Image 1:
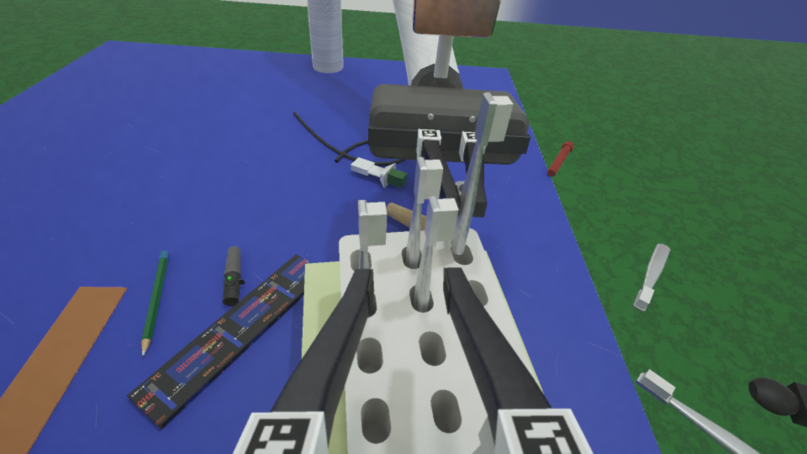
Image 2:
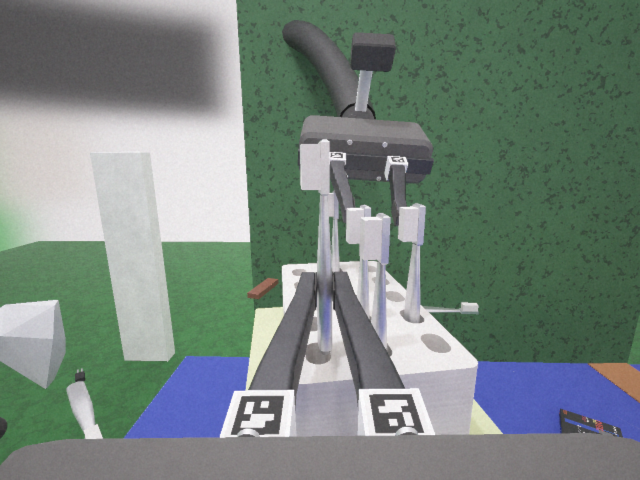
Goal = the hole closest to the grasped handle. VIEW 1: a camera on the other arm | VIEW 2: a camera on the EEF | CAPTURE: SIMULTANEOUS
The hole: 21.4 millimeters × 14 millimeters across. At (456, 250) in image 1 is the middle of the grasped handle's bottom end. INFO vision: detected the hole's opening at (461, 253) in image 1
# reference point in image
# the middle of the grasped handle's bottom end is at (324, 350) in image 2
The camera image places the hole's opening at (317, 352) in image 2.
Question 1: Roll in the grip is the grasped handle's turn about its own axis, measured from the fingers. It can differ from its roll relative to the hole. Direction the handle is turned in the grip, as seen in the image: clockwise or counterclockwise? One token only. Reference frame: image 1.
counterclockwise
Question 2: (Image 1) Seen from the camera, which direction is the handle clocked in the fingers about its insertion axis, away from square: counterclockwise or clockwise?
counterclockwise
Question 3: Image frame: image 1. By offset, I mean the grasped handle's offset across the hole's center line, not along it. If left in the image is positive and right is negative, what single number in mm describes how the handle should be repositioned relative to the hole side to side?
-4 mm
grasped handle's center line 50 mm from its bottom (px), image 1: (468, 194)
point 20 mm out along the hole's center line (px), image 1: (466, 232)
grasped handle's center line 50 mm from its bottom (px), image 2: (324, 265)
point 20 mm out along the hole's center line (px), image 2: (317, 320)
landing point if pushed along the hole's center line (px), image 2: (324, 353)
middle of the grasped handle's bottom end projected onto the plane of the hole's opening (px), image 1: (455, 252)
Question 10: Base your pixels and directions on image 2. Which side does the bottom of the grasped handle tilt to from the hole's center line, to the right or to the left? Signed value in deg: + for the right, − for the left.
0
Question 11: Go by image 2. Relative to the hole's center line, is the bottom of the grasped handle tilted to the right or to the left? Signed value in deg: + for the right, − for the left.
0
